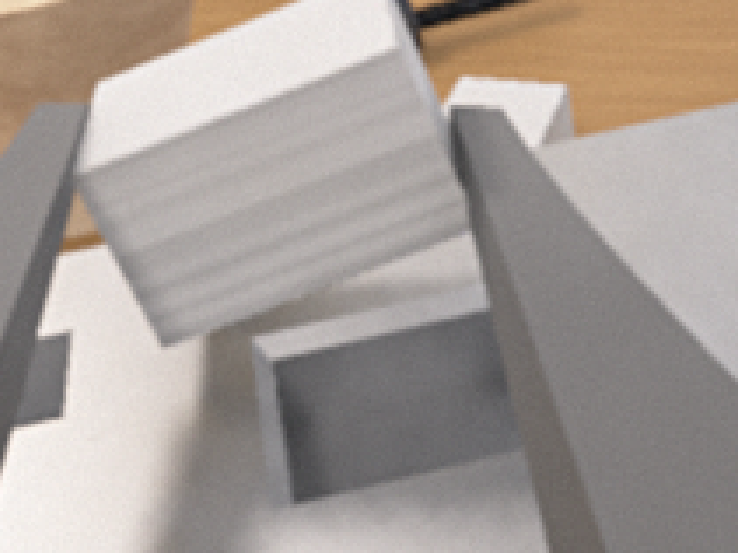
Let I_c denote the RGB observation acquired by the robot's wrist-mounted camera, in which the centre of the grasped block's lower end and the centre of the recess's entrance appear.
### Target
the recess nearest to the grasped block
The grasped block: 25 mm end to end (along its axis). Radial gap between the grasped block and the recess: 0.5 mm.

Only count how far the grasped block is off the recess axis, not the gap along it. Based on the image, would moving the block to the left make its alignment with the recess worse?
Yes

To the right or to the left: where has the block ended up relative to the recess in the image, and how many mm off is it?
To the left, 12.6 mm

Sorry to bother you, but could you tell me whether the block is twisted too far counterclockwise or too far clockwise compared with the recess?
Clockwise

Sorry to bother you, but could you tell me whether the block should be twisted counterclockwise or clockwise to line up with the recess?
Counterclockwise

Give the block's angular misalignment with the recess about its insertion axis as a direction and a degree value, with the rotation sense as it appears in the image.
clockwise 6 deg

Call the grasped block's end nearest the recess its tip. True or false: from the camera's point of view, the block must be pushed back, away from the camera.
False

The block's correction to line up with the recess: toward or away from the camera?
Toward

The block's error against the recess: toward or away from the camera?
Away

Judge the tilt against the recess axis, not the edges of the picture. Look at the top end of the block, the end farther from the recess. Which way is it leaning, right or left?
Left

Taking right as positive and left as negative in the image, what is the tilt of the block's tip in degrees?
13°

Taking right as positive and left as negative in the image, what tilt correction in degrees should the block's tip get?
-13°
